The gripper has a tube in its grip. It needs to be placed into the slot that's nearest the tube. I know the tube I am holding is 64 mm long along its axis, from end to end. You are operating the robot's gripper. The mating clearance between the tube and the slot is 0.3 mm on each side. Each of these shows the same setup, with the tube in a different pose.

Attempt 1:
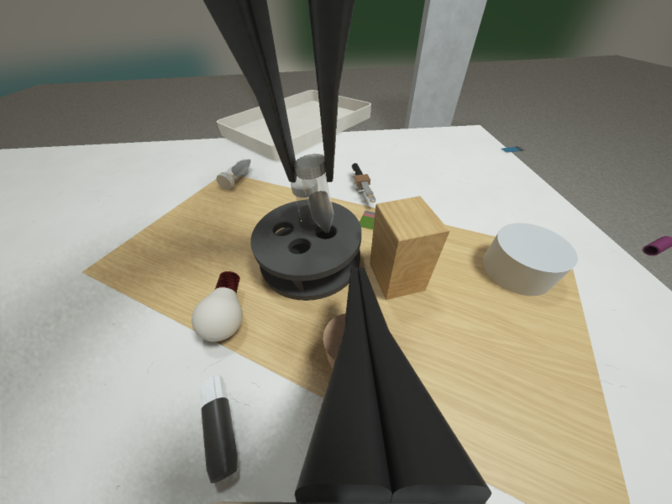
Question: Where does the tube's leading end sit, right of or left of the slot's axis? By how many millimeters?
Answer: 1 mm right

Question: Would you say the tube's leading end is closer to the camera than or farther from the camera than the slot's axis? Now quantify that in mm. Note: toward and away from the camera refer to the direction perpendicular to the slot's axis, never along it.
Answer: 2 mm closer

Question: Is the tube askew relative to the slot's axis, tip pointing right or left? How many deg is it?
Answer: 7° right

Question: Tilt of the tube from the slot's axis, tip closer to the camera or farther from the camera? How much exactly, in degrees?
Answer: 2° closer
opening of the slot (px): (325, 231)
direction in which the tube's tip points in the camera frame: [0.16, 0.69, 0.71]

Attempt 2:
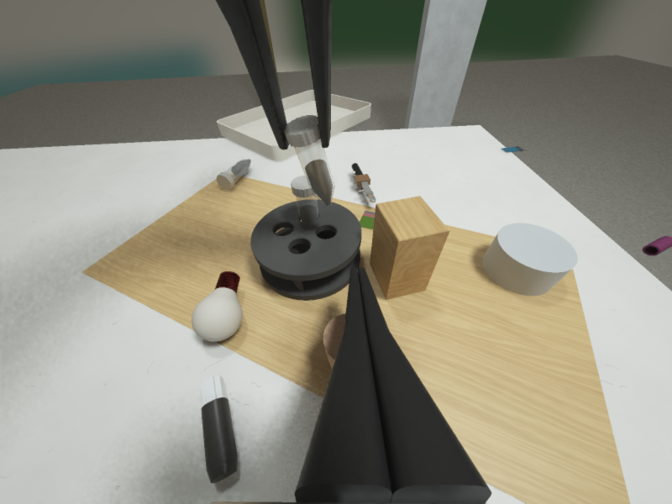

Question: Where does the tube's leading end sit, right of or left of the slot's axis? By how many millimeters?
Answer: 4 mm right

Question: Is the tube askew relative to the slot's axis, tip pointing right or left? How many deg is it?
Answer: 11° right

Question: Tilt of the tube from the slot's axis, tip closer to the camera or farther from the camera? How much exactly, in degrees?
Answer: 5° farther
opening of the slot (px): (325, 231)
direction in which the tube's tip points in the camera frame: [0.23, 0.59, 0.78]

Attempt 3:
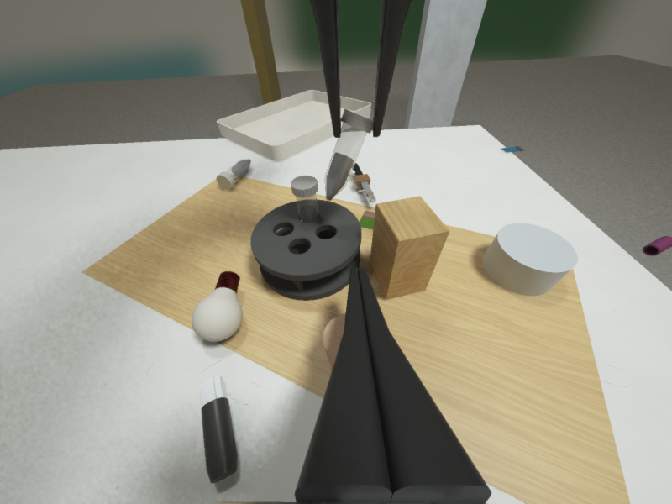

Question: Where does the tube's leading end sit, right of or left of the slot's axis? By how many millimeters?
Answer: 4 mm right

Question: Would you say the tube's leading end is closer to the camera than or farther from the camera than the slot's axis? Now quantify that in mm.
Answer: 5 mm farther

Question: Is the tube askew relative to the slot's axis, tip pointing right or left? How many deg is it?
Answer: 24° left

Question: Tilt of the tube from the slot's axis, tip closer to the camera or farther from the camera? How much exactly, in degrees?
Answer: 14° closer
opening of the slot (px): (325, 231)
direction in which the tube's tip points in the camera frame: [-0.35, 0.80, 0.48]

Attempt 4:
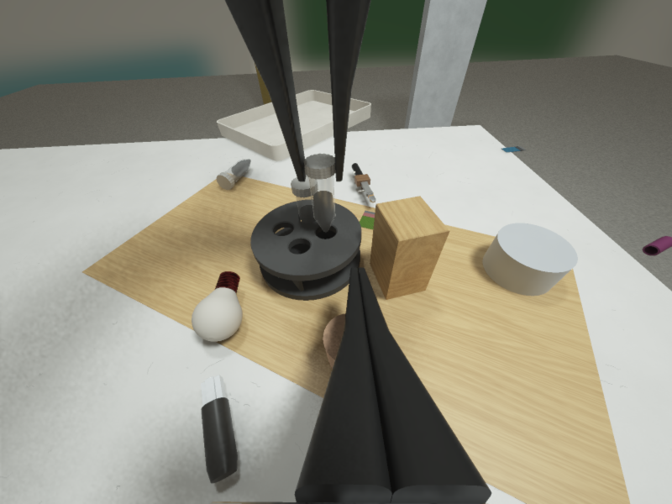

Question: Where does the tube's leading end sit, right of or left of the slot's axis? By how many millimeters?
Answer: 0 mm

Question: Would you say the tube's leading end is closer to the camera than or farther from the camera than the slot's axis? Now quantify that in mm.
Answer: 0 mm

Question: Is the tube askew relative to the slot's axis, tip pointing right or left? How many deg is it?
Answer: 0°

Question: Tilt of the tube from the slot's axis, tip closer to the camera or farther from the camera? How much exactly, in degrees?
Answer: 0°
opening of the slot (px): (325, 231)
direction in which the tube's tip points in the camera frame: [0.04, 0.68, 0.73]

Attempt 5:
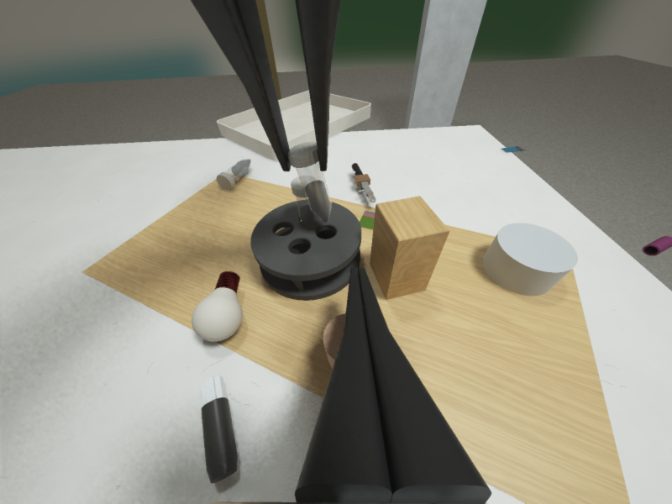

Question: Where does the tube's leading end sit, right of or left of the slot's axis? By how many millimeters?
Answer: 1 mm right

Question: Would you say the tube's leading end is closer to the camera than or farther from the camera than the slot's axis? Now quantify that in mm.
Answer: 2 mm farther

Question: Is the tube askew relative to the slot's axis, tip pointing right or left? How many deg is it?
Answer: 10° right

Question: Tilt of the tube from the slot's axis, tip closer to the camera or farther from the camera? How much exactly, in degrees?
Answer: 2° closer
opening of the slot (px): (325, 231)
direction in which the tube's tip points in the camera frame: [0.22, 0.68, 0.70]

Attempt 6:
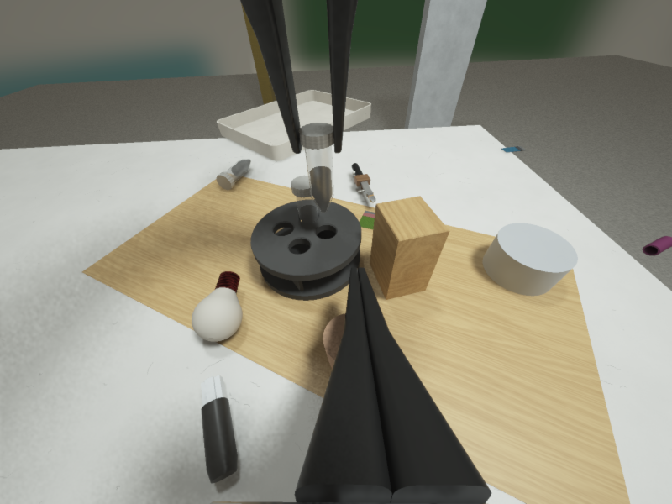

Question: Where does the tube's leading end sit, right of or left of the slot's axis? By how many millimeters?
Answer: 0 mm

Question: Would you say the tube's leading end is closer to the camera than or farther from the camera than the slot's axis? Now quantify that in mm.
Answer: 0 mm

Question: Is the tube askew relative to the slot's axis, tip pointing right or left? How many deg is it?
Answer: 0°

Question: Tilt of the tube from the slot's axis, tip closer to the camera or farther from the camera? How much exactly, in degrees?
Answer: 0°
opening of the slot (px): (325, 231)
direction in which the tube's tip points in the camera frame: [0.04, 0.68, 0.73]

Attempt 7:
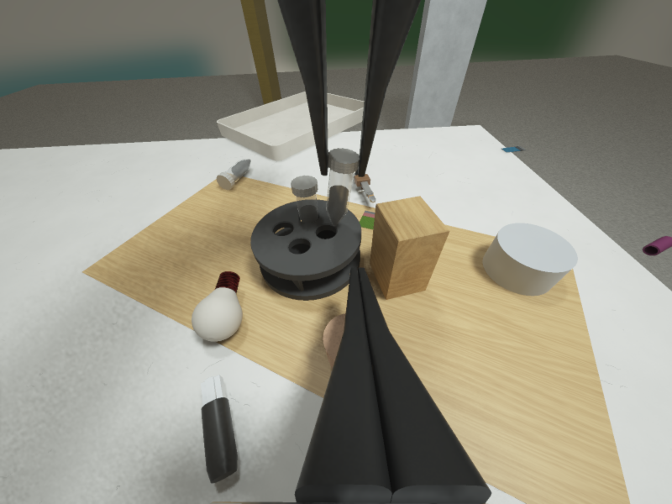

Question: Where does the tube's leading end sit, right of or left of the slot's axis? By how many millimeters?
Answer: 8 mm right

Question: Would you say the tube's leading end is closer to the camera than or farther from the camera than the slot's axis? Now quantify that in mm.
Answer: 5 mm farther

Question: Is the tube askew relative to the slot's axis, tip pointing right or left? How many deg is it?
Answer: 8° left

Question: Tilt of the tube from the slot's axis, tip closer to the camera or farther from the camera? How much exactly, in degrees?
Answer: 1° farther
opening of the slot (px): (325, 231)
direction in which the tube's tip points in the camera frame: [-0.11, 0.67, 0.74]

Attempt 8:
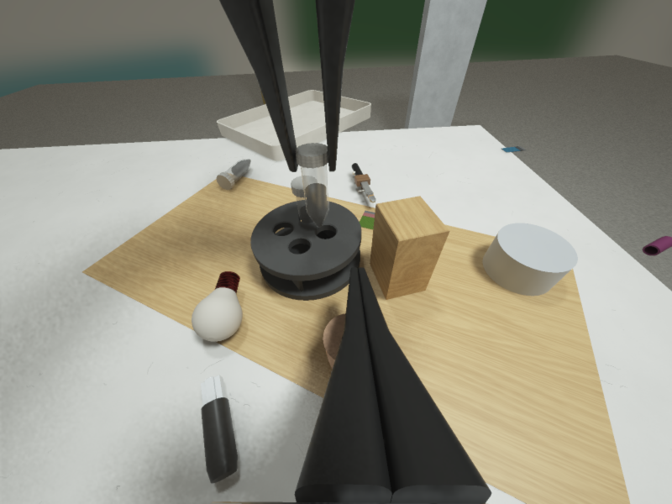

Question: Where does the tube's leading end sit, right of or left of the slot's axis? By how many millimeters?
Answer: 5 mm left

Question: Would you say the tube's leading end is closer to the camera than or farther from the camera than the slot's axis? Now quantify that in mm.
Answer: 4 mm closer

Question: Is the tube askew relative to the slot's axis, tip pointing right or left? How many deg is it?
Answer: 1° left

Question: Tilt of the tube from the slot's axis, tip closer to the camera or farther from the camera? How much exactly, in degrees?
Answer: 2° closer
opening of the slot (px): (325, 231)
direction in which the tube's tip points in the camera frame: [0.03, 0.71, 0.70]
